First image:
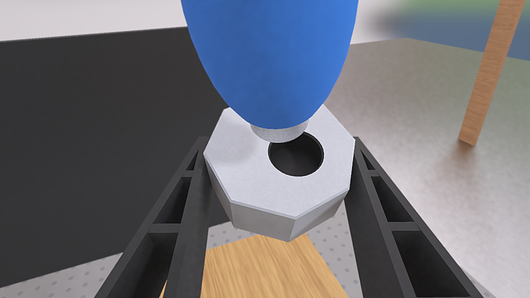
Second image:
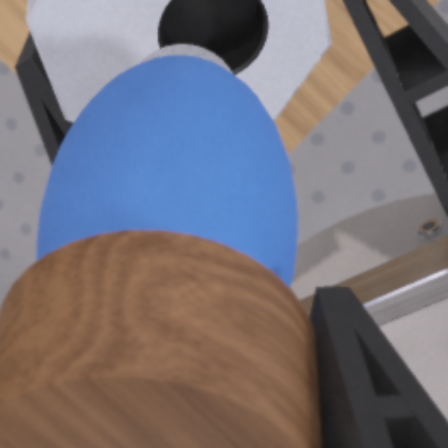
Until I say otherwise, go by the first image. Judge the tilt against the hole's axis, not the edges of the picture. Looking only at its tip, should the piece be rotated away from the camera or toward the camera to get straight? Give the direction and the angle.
Away from the camera, 3°
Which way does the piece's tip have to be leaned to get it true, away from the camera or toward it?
Away
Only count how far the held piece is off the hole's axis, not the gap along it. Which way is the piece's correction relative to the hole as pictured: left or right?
Right
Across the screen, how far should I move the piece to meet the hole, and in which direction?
5.8 mm to the right
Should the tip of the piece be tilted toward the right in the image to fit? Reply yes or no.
no
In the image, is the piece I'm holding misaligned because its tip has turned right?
Yes
